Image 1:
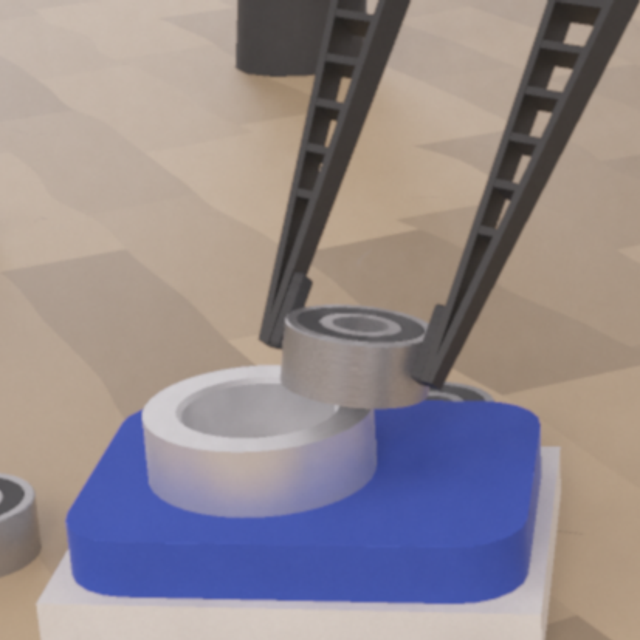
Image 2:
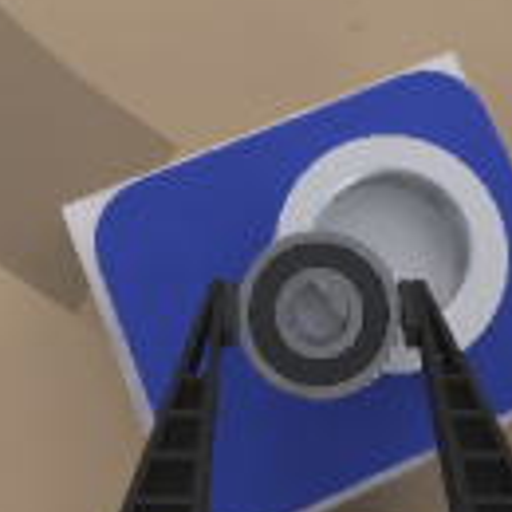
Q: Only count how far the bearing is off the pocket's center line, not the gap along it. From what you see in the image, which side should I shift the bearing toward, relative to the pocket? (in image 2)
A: The right
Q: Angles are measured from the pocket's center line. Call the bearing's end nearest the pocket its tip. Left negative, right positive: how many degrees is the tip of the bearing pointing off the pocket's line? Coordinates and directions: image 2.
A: 5°
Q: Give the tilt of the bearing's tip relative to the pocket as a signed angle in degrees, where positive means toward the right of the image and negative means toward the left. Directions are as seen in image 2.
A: +5°
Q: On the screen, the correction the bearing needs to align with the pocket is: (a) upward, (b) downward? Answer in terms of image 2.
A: (a) upward
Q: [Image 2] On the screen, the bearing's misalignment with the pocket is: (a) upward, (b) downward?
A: (b) downward
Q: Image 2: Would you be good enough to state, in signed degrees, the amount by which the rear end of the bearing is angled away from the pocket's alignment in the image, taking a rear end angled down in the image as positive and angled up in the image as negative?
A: +8°
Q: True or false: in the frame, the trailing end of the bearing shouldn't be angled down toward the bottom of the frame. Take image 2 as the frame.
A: True
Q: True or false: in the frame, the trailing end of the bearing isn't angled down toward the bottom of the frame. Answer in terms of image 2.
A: False
